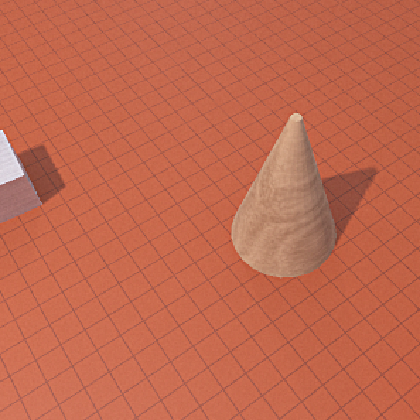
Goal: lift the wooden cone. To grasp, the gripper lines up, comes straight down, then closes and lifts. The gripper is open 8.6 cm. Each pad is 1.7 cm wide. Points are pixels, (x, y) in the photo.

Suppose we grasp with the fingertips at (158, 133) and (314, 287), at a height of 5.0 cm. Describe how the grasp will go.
The fingers miss it, and close on air.
